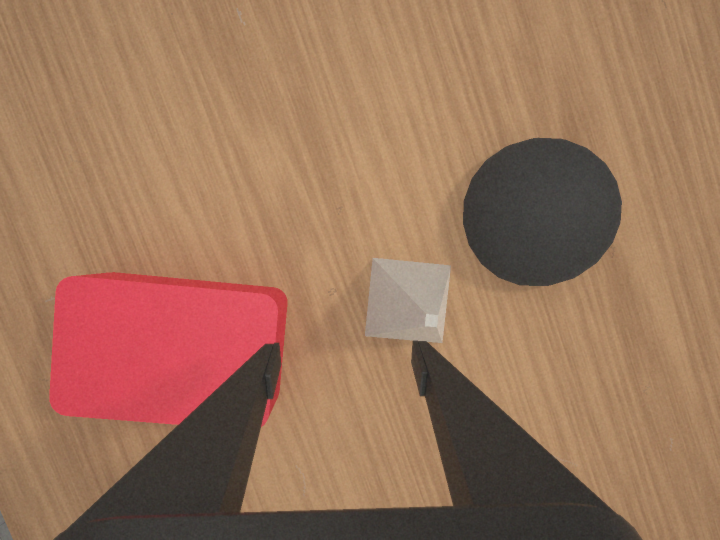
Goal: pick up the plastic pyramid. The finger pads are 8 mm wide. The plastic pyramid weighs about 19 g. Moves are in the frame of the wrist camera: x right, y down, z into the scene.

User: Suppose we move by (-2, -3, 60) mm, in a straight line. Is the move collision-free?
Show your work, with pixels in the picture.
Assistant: Path of the gripper's tip: (346, 352) to (346, 316)
Height above the table: 54 mm to -5 mm
After 18 mm, a finger hits the plastic pyramid at (410, 328).
Answer: No.
